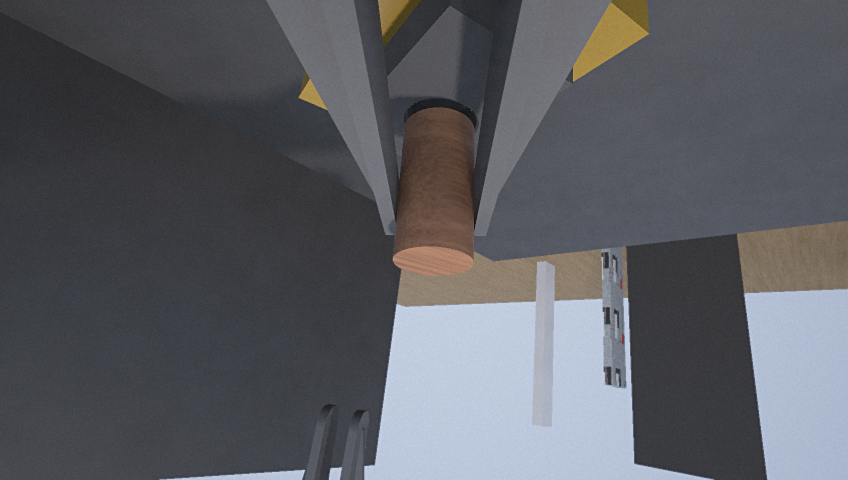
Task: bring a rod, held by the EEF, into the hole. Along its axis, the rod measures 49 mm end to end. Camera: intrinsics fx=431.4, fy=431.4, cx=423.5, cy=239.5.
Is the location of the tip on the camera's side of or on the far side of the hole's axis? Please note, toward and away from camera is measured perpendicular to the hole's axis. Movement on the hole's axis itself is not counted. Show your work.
Tip at (439, 131), hole at (441, 122)
Gap along the axis ≈ 5.7 mm
Pushed straight in, it lands at (440, 117)
Its miss has a component of 4.6 px towards the camera
Scale that way ≈ 1.63 px/mm
Offset = 4.6 / 1.63 = 2.8 mm
Final answer: Camera's side

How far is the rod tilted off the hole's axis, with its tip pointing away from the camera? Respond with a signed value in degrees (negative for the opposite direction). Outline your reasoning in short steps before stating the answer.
Tip at (439, 131)
30 mm back along its center line: (435, 207)
If it were straight, that would be at (429, 210)
The difference has a component of 3.4 px towards the camera
At about 1.19 px/mm, that's 3.4 / 1.19 = 2.9 mm
Its rear end leans asin(2.9 / 30) = 6° that way, so its tip points away from the camera
Final answer: 6

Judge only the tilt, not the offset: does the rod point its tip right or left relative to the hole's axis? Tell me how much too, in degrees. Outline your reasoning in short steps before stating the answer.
Tip at (439, 131)
30 mm back along its center line: (435, 207)
If it were straight, that would be at (429, 210)
The difference has a component of 5.5 px right
At about 3.08 px/mm, that's 5.5 / 3.08 = 1.8 mm
Its rear end leans asin(1.8 / 30) = 3° that way, so its tip points left
Final answer: Left, 3 degrees

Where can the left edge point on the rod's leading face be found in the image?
(404, 129)

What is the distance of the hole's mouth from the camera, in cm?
16.1 cm

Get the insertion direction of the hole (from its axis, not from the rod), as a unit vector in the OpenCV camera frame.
[0.11, -0.94, 0.32]
